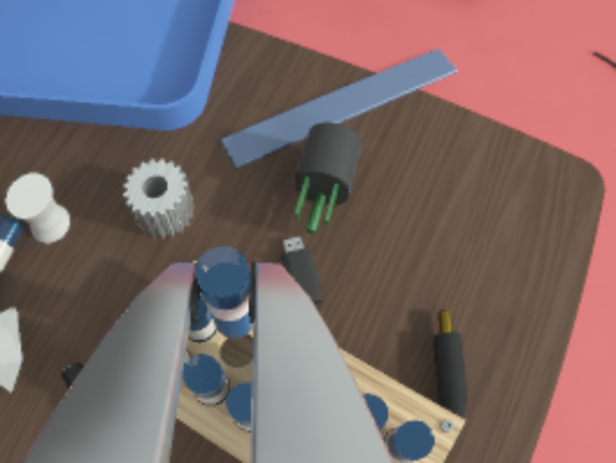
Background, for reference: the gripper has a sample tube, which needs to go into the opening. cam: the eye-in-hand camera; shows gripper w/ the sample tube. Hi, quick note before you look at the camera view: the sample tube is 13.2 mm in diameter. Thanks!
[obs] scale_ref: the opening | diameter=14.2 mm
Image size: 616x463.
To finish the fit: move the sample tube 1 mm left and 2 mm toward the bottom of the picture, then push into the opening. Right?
Not yet. Tilt the sample tube's rear end 2.3° toward the top of the picture, pivoting on its bottom. Then make that move, and guide it straight in.
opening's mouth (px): (237, 349)
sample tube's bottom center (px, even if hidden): (234, 318)
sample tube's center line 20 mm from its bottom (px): (229, 301)
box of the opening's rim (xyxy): [218, 330, 256, 367]
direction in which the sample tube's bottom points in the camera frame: [0.01, 0.43, 0.90]
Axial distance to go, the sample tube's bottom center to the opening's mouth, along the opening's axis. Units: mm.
Can't tell exactly when looking along the axis: about 17 to 40 mm. A side view would settle it.
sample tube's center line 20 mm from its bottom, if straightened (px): (228, 299)
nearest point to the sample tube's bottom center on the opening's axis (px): (229, 324)
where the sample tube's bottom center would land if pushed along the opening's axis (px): (241, 344)
